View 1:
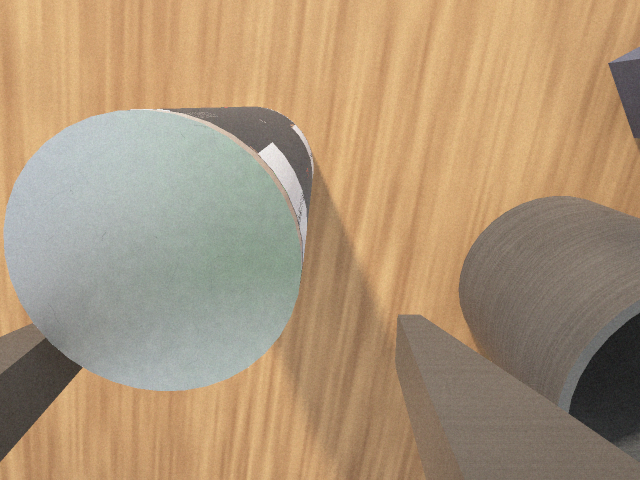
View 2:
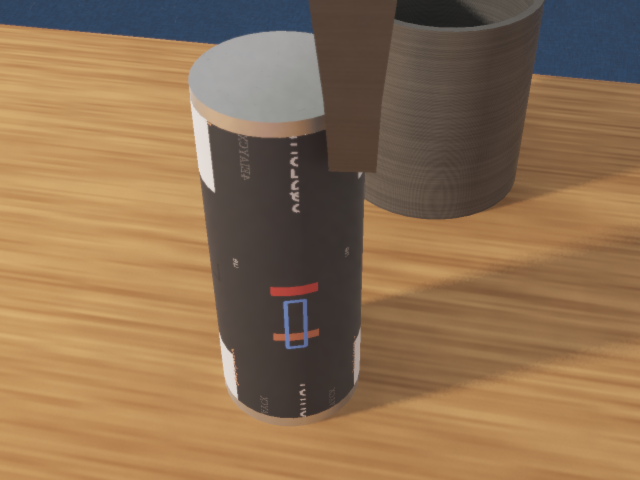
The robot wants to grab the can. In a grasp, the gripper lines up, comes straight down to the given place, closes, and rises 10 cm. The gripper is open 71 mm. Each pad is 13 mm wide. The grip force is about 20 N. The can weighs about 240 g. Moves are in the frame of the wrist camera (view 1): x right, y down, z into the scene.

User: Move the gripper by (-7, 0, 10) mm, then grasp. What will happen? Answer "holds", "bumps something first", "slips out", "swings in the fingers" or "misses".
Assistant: slips out

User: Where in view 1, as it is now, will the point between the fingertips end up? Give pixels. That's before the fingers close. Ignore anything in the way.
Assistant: (217, 329)

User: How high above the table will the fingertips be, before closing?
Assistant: 110 mm
